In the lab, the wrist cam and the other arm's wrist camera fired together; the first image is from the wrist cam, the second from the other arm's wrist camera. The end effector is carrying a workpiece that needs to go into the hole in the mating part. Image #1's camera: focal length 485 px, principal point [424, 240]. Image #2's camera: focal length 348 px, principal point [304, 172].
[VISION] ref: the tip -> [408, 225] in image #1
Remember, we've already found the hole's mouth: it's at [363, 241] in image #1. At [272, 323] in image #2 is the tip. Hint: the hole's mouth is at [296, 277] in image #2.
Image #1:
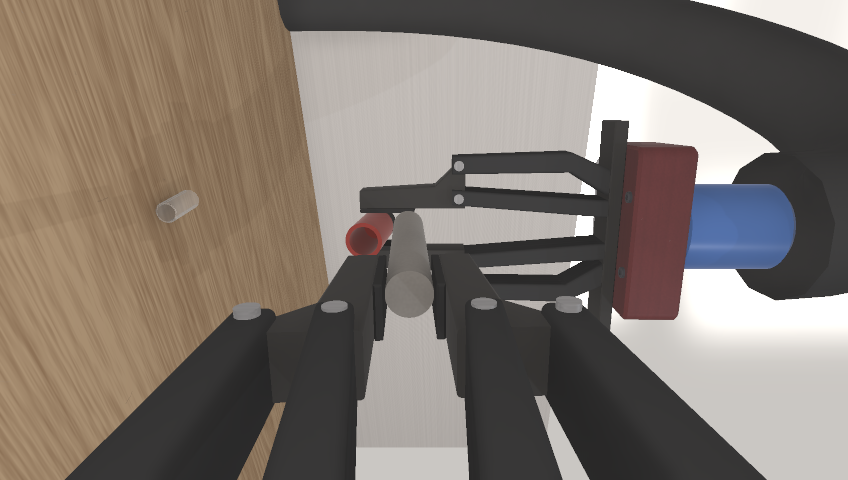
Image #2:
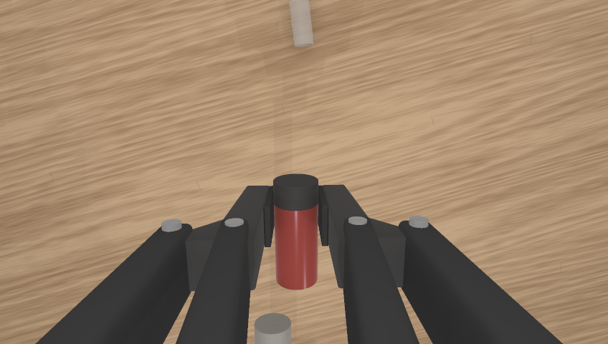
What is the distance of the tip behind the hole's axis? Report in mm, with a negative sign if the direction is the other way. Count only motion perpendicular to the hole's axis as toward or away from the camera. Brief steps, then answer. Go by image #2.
Image #2: tip at [272, 323], hole at [296, 277]
Image #1: tip at [408, 225], hole at [363, 241]
Let g be the gap along the axis, d the offset away from image #2's camera, and s the offset to the right in image #2
s ≈ -8.8 mm
In image #2 it looks 14.3 mm out along the axis: 0.84 g - 0.54 d - 0.02 s = 14.3
In image #1 it looks -17.0 mm out along the axis: 0.33 g + 0.6 d + 0.73 s = -17.0
Solving: g = 4.1 mm, d = -19.9 mm
Final answer: -19.9
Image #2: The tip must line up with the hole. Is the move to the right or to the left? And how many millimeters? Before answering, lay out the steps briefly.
Tip at [272, 323], hole at [296, 277]
Gap along the axis ≈ 4.0 mm
Pushed straight in, it lands at [272, 312]
Its miss has a component of 24.9 px to the left
Scale that way ≈ 2.83 px/mm
Offset = 24.9 / 2.83 = 8.8 mm
Final answer: right, 8.8 mm
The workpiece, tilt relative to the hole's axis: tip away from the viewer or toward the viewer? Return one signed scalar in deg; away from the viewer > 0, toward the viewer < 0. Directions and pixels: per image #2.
7
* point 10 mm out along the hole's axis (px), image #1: [358, 247]
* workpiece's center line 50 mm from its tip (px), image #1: [408, 257]
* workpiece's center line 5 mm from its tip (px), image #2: [272, 336]
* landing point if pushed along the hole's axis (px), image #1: [409, 223]
